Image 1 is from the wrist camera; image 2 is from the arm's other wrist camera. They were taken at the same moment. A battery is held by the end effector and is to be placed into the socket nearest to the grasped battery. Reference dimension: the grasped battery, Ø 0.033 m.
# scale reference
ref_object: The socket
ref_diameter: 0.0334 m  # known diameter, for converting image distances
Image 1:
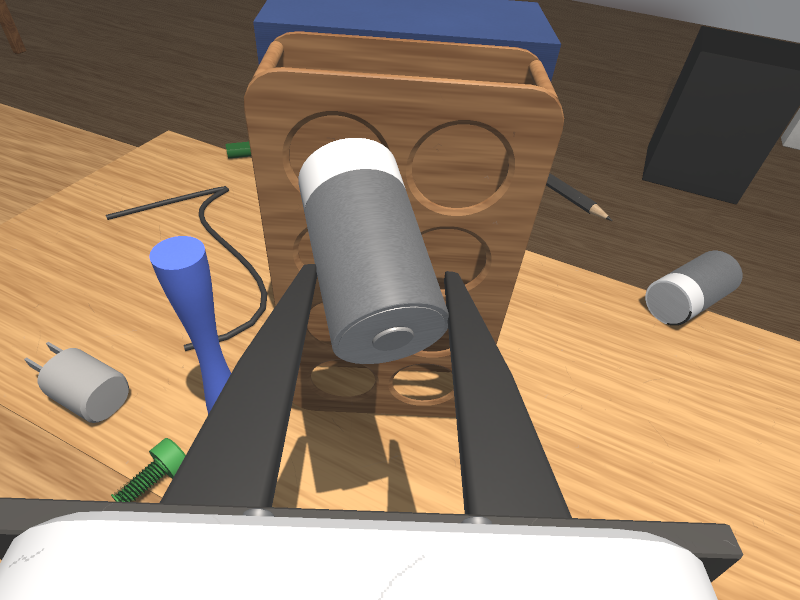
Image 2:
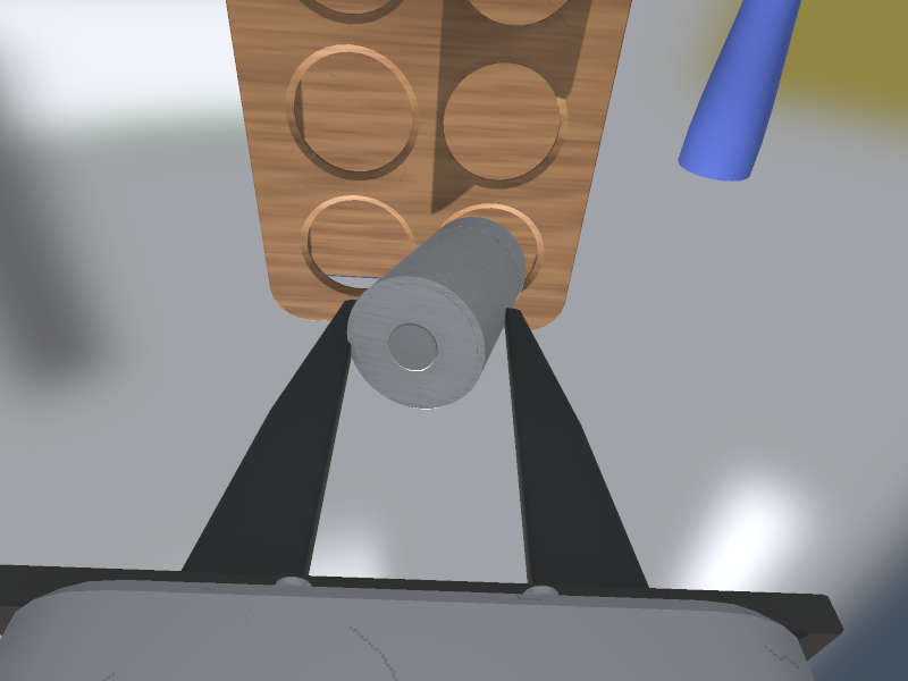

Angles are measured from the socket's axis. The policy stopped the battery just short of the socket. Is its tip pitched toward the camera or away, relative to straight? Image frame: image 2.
Its tip is pitched away from the camera.
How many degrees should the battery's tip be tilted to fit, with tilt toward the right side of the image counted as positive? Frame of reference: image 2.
-14°
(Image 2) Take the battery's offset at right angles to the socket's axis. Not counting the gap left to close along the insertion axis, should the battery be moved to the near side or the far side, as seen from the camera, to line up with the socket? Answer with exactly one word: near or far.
far
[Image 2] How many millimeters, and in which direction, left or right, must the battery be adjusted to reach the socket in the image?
4.3 mm, right
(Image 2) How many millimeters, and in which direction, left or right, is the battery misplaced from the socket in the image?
4.3 mm, left
